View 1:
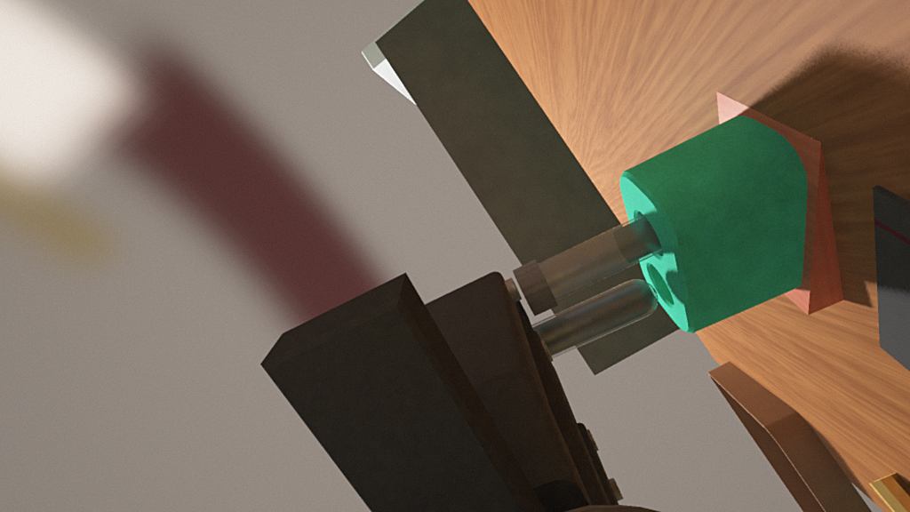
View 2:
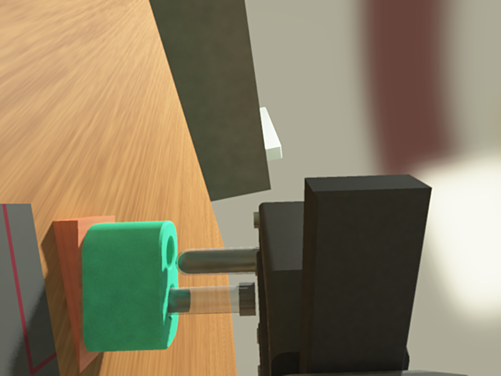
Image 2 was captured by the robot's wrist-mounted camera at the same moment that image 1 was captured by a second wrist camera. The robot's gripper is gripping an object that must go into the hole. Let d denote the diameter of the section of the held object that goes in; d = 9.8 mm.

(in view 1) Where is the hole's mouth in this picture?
(659, 285)
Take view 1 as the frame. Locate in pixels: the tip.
(654, 290)
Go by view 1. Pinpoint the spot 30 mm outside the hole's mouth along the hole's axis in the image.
(553, 333)
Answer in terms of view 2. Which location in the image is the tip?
(175, 262)
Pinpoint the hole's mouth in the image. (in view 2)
(170, 252)
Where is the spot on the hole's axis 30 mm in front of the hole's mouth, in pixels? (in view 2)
(248, 250)
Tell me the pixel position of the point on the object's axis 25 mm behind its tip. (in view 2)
(243, 260)
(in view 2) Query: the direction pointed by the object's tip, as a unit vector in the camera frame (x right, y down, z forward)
[-1.00, 0.03, 0.00]
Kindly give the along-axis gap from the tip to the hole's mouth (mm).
2.8 mm
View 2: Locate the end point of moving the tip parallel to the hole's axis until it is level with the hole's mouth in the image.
(168, 263)
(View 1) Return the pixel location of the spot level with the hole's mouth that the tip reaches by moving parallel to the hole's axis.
(665, 285)
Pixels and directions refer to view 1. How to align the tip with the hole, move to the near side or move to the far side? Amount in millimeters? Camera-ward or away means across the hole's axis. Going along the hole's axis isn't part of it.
far side, 4.8 mm
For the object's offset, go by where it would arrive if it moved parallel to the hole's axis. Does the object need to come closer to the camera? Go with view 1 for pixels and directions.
No.
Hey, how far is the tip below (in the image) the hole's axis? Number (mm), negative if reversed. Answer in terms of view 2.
3.9
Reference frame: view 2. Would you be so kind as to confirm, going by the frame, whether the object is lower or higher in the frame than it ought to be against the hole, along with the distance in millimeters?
Lower, 3.9 mm
